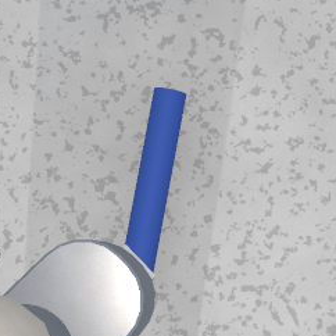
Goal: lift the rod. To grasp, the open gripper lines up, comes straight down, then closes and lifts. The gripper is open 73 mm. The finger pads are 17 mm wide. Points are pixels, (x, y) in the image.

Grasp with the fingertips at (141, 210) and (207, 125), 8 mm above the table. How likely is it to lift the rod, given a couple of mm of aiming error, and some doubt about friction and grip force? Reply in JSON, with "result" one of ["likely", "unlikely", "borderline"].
{"result": "unlikely"}
